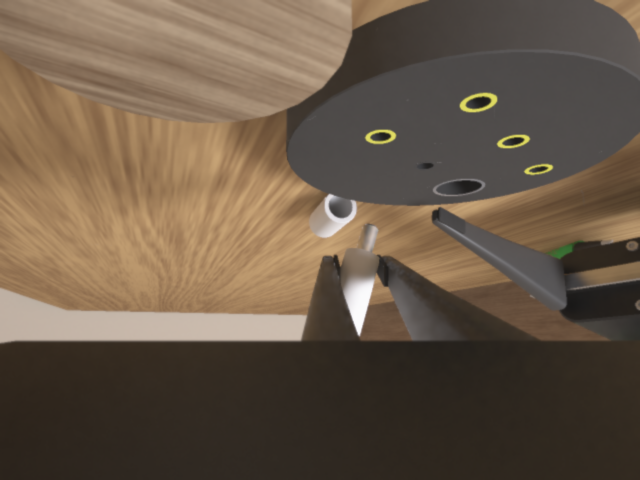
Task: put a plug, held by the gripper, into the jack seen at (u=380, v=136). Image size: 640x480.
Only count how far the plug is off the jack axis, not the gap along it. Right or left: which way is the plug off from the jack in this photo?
It's off to the left.
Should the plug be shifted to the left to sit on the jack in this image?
No
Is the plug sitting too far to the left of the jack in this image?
Yes
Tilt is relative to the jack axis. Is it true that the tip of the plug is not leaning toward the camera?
Yes
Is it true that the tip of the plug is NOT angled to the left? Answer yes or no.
yes
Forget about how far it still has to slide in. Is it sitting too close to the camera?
No
